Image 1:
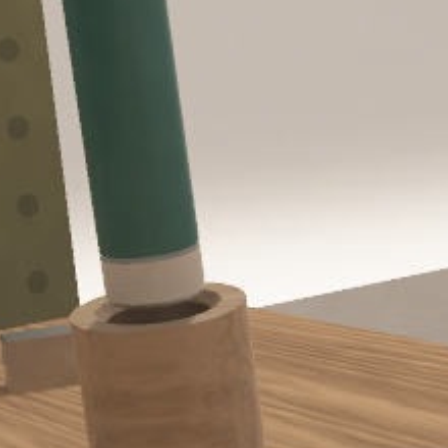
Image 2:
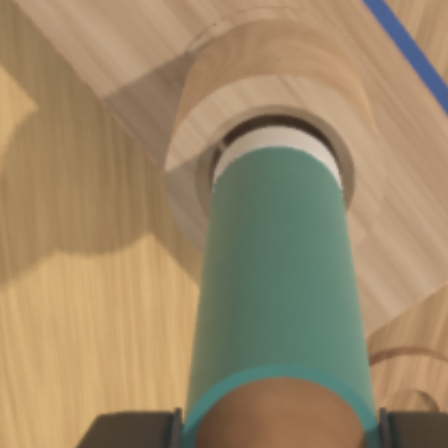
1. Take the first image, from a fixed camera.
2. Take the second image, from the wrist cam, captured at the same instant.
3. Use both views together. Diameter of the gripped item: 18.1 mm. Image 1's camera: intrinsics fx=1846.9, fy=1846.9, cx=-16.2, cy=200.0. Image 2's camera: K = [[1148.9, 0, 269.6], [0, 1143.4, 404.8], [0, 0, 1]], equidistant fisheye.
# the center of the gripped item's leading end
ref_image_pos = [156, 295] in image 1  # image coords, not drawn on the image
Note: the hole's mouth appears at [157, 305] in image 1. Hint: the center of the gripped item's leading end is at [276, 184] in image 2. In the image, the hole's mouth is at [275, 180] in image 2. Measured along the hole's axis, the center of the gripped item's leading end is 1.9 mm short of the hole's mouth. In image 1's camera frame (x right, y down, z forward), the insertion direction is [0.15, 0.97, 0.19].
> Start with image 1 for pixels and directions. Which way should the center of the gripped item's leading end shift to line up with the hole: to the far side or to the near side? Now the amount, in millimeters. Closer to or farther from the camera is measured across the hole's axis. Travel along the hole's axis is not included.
near side, 0.3 mm
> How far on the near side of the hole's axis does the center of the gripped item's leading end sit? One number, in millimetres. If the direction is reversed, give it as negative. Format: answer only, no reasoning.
-0.3
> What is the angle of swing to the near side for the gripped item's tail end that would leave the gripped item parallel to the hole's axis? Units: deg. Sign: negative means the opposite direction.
0
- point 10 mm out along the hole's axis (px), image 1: [149, 252]
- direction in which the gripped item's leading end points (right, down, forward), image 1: [0.15, 0.97, 0.19]
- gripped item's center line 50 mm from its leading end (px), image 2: [279, 352]
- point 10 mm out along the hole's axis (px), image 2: [275, 206]
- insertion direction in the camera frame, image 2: [0.00, -0.53, 0.85]
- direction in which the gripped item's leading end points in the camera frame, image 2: [0.00, -0.52, 0.85]
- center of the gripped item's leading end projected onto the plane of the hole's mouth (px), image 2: [276, 179]
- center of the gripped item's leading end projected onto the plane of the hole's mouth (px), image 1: [157, 305]
